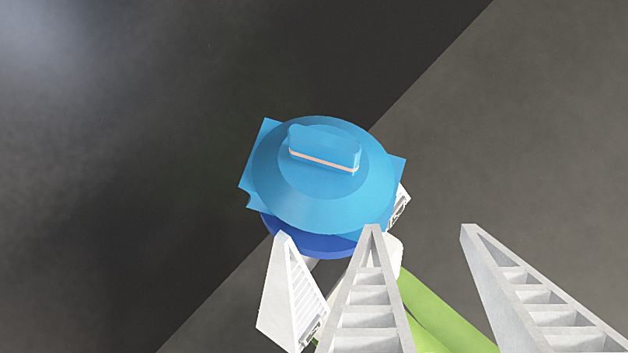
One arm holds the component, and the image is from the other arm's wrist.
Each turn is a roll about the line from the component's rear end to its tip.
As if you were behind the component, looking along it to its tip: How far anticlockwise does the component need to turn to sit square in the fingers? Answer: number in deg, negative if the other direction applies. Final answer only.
19

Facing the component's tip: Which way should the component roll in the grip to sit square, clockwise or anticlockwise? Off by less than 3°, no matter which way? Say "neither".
clockwise

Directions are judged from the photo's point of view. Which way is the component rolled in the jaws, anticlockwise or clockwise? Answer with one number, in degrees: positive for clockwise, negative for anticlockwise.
-19

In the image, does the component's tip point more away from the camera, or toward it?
toward

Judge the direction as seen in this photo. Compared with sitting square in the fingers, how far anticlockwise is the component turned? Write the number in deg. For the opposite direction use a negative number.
19
